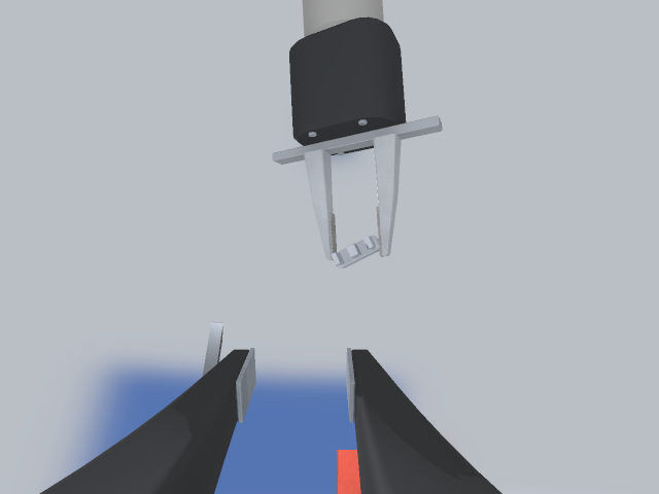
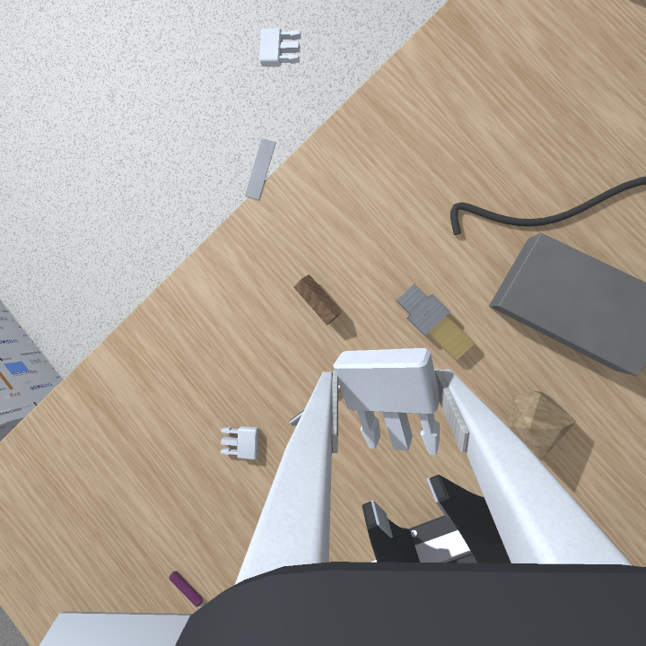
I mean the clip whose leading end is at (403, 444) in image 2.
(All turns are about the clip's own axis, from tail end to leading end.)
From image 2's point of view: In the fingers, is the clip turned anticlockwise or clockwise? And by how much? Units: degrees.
Clockwise, 22°
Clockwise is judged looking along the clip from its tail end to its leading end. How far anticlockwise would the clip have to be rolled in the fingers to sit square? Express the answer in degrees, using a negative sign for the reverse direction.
22
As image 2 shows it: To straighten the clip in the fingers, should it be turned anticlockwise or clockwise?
Anticlockwise
